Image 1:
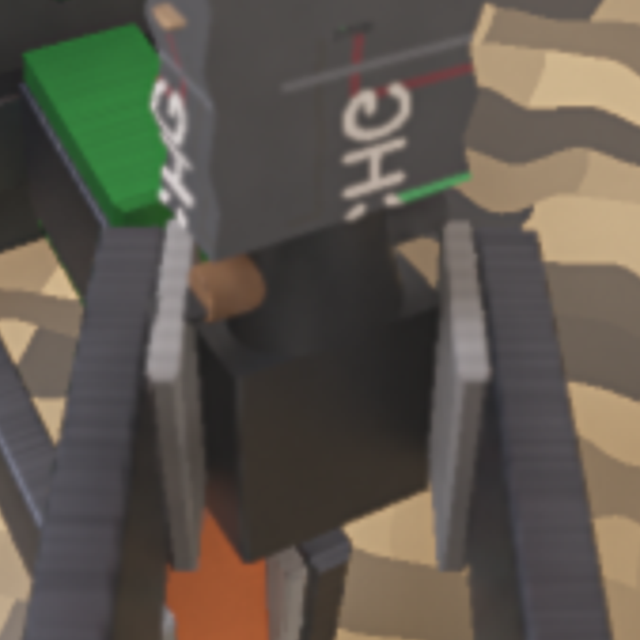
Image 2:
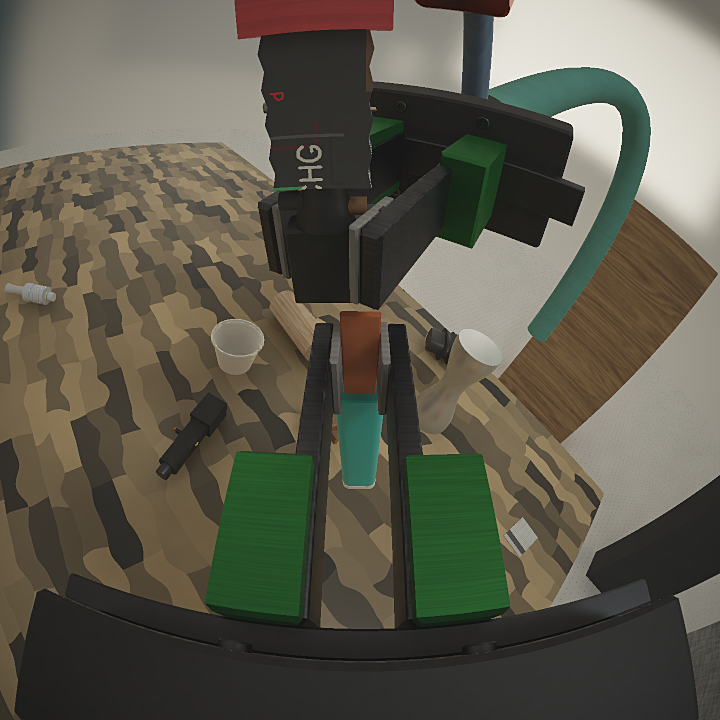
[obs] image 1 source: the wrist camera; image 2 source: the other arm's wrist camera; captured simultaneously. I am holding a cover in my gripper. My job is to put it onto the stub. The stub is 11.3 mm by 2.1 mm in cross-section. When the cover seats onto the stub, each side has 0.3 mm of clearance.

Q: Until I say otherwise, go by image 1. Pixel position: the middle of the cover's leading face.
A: (314, 494)
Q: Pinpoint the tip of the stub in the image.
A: (204, 510)
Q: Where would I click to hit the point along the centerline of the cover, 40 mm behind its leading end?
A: (316, 105)
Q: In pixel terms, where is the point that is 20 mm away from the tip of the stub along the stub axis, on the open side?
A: (191, 345)
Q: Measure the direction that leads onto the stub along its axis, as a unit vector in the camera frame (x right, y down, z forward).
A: [-0.01, 0.75, 0.67]
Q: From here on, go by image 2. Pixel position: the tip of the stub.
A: (360, 313)
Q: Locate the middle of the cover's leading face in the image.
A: (330, 292)
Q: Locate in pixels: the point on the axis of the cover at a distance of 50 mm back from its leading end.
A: (320, 107)
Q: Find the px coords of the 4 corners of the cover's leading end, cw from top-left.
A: (299, 282), (363, 282), (363, 304), (295, 304)
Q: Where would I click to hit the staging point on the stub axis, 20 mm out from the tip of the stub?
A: (361, 252)
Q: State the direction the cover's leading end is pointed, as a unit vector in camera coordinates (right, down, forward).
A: [0.00, 0.63, 0.78]
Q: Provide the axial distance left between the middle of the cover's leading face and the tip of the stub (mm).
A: 3 mm
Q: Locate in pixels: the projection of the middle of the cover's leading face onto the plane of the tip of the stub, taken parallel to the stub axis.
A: (330, 300)
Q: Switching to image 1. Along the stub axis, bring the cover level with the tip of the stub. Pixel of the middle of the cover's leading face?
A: (314, 516)
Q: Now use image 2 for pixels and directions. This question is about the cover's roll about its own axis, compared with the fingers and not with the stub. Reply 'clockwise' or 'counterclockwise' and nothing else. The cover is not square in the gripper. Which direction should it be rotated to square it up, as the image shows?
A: clockwise
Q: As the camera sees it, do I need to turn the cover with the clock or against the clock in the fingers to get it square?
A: with
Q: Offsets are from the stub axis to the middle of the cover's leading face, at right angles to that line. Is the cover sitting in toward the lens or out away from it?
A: out
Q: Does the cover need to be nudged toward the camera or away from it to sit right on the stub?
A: Toward it
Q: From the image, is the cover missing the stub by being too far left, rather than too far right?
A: Yes
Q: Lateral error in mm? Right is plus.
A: -8 mm
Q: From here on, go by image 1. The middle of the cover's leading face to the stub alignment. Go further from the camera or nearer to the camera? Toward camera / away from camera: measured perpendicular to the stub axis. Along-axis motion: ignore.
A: Further
